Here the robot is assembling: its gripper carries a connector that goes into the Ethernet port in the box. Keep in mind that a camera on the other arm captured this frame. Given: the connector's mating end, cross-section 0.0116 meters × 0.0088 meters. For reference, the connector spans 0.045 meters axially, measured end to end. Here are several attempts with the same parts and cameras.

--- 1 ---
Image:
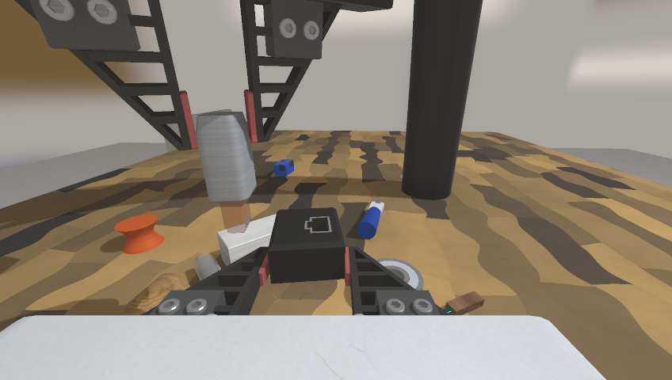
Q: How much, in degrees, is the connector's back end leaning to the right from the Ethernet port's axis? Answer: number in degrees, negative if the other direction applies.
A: -1

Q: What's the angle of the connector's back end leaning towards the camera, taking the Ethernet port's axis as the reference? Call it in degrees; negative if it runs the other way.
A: 0

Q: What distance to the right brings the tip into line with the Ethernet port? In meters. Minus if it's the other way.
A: 0.0330

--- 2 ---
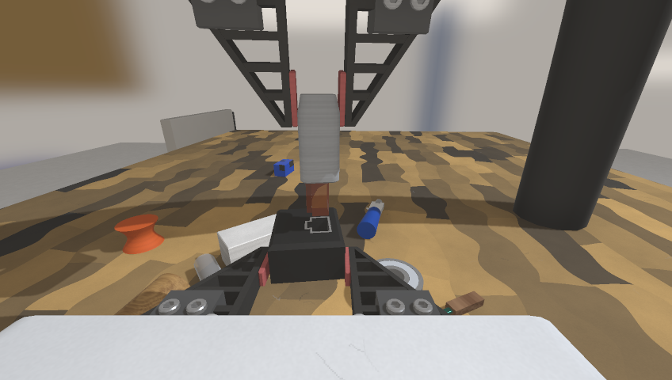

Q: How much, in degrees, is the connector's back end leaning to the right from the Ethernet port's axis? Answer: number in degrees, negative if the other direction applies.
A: 0

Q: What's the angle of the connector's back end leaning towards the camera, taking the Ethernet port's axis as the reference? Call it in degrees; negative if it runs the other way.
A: 0

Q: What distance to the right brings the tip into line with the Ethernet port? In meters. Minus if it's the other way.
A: 0.0000

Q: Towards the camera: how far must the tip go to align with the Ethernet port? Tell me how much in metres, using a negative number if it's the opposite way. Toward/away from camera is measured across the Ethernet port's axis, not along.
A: 0.0000

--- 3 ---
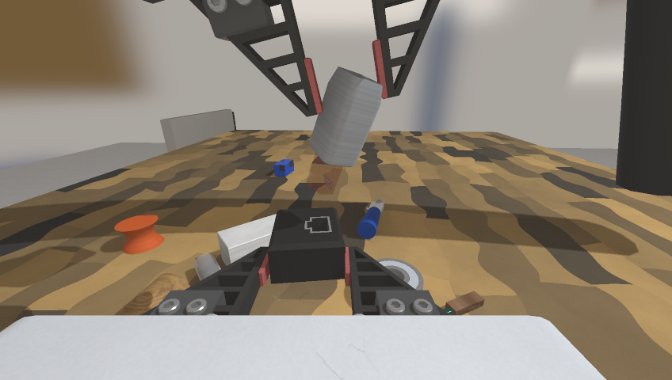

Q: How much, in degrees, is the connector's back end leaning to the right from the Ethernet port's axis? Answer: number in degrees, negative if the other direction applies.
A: 18

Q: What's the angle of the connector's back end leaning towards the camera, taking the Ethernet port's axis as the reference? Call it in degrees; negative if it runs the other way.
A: 9

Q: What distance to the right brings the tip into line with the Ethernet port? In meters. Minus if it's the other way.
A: -0.0001

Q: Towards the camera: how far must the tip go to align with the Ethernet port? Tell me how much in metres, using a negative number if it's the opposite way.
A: 0.0042

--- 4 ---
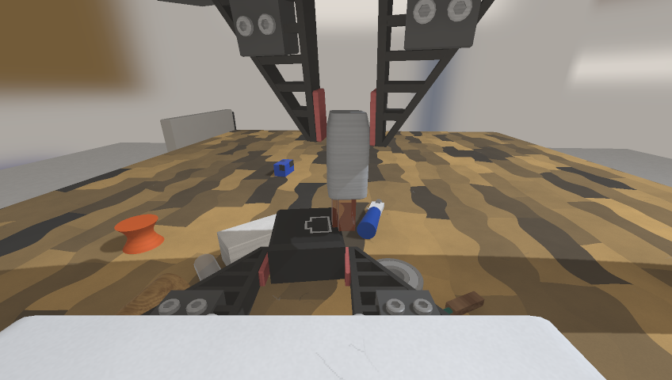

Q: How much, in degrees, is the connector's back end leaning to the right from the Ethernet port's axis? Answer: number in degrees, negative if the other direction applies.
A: 0

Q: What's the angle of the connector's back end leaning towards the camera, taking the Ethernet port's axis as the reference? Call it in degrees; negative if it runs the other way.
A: 0

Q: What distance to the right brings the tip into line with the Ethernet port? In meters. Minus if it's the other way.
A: -0.0106

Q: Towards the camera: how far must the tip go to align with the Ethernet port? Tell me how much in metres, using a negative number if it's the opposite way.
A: -0.0019

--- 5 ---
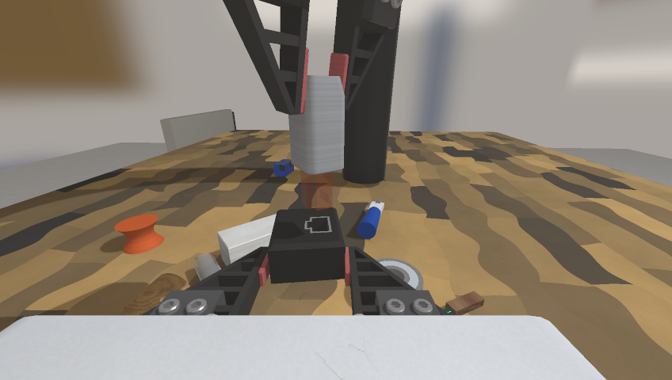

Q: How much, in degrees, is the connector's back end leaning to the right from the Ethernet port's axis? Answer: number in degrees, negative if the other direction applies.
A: 0

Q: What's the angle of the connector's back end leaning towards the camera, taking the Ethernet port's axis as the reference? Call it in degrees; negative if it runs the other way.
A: 0

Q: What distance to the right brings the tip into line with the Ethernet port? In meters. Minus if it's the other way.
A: 0.0009

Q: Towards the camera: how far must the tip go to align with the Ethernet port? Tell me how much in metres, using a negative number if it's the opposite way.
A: -0.0056
